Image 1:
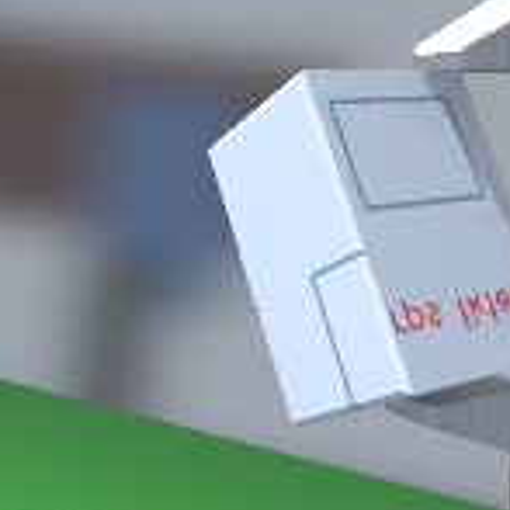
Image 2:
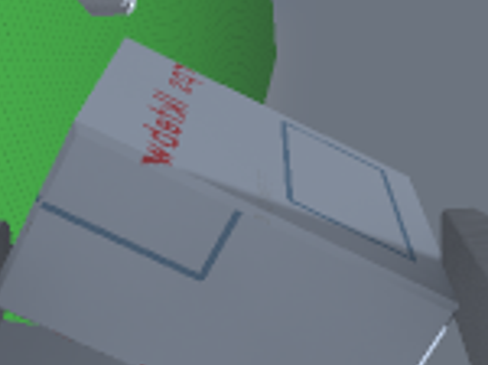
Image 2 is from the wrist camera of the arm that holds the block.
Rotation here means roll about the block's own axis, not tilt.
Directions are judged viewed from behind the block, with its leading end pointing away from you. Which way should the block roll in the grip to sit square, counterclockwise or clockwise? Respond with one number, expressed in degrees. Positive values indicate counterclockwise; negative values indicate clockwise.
29
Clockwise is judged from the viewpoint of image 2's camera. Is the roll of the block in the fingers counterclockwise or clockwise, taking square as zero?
clockwise
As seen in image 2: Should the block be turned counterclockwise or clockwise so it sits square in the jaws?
counterclockwise
